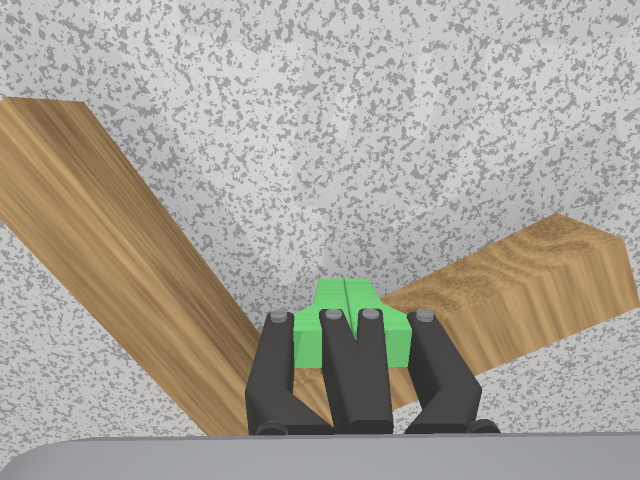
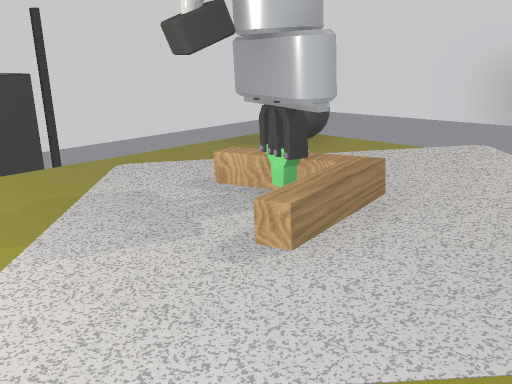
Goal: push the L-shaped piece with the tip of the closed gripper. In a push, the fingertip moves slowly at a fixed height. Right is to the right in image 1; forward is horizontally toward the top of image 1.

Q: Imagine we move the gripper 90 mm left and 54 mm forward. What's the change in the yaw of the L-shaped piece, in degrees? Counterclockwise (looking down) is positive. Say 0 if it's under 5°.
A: 11

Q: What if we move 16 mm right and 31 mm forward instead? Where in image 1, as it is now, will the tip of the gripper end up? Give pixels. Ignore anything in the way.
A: (393, 210)
